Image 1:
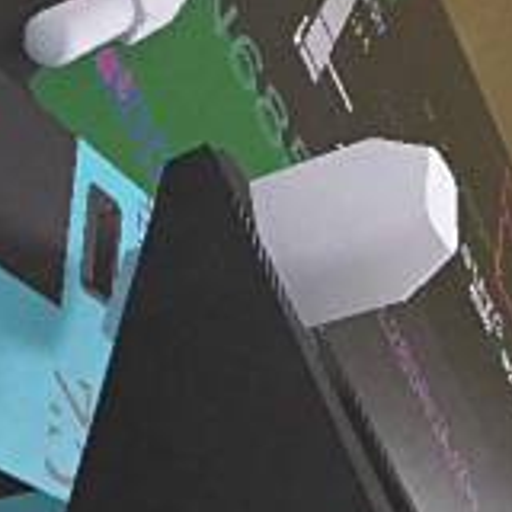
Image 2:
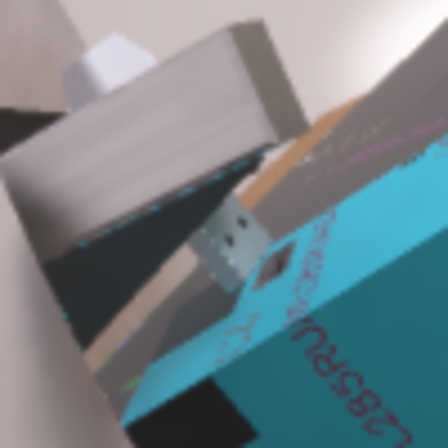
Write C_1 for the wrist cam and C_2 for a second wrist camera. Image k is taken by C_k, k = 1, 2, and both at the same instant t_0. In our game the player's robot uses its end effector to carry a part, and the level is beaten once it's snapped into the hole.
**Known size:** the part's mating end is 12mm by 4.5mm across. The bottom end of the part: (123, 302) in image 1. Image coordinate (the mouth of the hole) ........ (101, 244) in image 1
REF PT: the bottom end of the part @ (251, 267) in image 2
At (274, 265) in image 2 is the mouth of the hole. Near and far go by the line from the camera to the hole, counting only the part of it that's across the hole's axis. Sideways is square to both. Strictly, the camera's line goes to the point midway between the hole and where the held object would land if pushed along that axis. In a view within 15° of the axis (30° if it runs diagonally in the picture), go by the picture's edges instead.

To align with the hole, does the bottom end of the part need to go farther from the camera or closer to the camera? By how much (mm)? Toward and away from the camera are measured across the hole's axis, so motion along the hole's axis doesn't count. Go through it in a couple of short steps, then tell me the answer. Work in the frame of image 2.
Image 2: tip at (251, 267), hole at (274, 265)
Image 1: tip at (123, 302), hole at (101, 244)
Let g be the gap along the axis, d the offset away from image 2's camera, and s the offset to the right in image 2
s ≈ -3.3 mm
In image 2 it looks 1.9 mm out along the axis: 0.97 g + 0.23 d = 1.9
In image 1 it looks 6.8 mm across the axis (down is positive): -0.97 d + 0.26 s = 6.8
Solving: g = 3.8 mm, d = -7.9 mm
Answer: 7.9 mm farther
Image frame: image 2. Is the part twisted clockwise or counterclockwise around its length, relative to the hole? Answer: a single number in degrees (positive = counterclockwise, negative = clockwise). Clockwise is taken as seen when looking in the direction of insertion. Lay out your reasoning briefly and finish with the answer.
Across its tip, its midline runs from (241, 273) to (260, 261)
Matched to the hole, that would run from (240, 275) to (261, 259)
So it's rolled about 16° clockwise
Answer: -16
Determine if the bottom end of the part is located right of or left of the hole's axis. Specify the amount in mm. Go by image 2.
3.3 mm left
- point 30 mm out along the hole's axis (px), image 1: (329, 173)
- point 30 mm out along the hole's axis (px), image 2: (163, 105)
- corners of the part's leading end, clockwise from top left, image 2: (255, 253), (274, 241), (246, 282), (227, 294)
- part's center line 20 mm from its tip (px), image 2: (166, 161)
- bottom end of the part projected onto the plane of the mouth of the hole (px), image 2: (266, 287)
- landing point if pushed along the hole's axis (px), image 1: (95, 309)
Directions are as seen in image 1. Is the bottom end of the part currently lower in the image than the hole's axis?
yes
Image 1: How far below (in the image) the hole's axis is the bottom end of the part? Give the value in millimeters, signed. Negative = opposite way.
+7.0
